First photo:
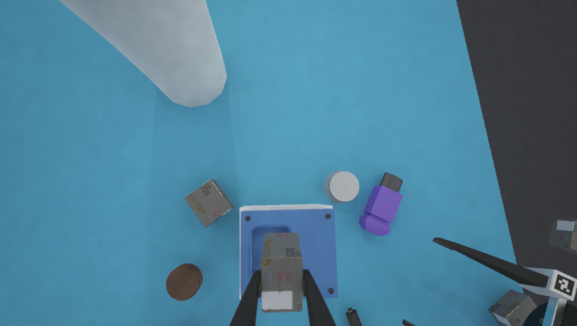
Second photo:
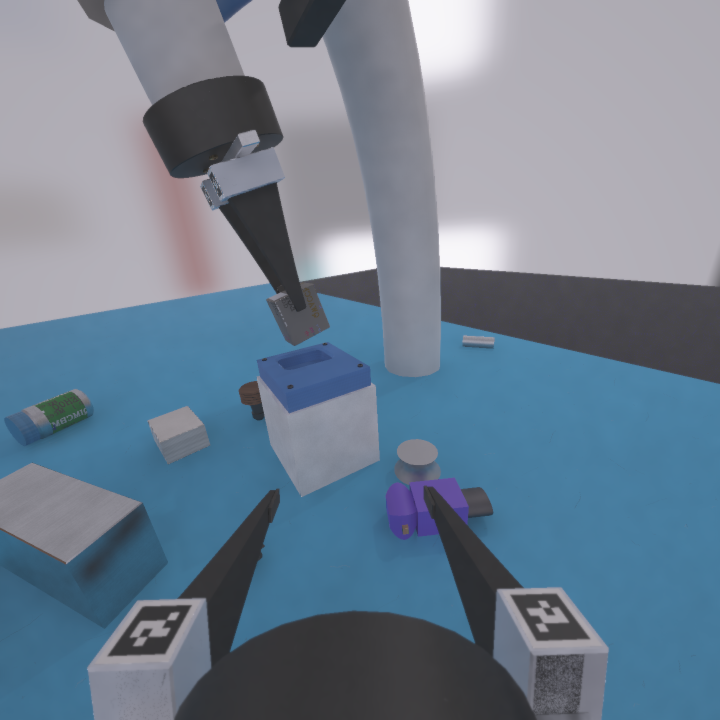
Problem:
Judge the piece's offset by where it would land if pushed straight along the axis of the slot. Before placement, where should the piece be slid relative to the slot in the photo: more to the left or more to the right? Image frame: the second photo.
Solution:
It should be slid more to the left.
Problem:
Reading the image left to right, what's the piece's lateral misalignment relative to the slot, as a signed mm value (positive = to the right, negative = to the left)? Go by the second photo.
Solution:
+5.2 mm
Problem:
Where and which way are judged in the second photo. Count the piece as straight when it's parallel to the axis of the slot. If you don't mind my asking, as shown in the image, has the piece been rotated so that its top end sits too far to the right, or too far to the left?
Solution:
Its top end sits 15° too far to the left.
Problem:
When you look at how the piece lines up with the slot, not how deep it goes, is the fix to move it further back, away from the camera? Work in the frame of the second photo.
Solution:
Yes
